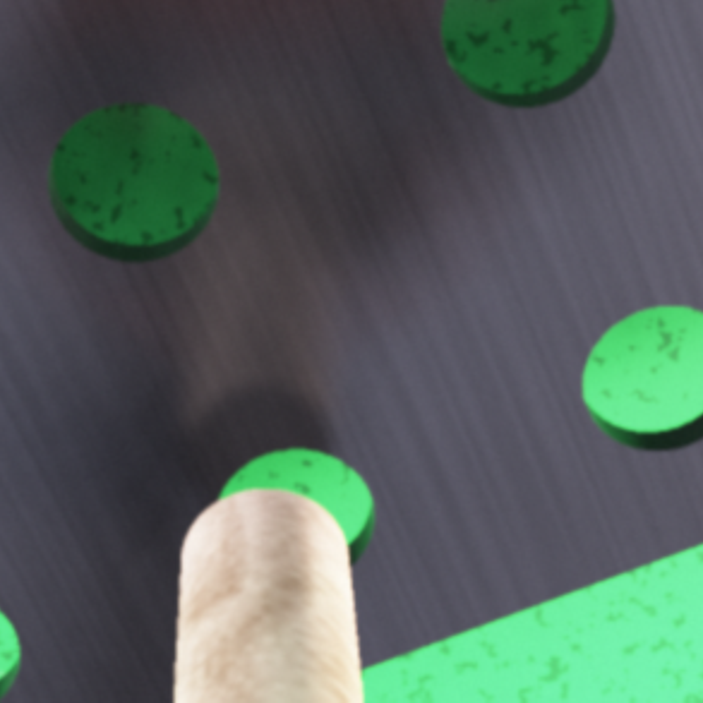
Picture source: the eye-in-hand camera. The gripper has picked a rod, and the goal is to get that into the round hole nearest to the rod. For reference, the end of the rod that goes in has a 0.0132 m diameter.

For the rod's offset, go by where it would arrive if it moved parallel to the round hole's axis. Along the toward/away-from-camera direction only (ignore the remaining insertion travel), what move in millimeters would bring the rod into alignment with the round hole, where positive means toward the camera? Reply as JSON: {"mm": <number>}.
{"mm": -1.9}
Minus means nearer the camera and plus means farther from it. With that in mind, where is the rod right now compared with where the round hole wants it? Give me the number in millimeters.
-1.9 mm
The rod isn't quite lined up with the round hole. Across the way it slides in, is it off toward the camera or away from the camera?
toward
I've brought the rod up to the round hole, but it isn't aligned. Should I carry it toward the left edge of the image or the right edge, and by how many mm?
The right edge, 2.6 mm
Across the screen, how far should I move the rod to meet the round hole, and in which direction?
2.6 mm to the right
